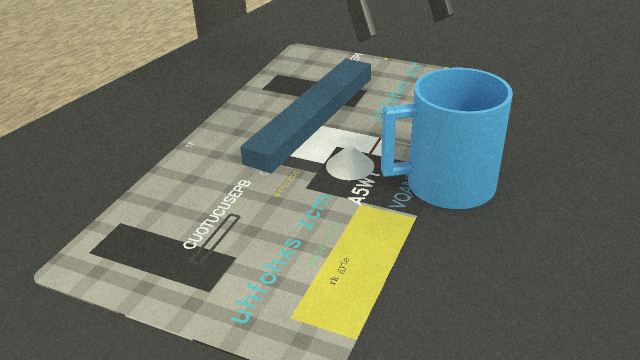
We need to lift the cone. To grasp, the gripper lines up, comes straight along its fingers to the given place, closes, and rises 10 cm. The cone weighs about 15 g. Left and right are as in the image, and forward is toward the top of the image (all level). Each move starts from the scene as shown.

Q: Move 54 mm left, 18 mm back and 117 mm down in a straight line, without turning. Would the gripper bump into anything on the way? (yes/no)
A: no

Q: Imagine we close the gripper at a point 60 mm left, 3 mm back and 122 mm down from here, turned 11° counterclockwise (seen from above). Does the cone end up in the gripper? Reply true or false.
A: false
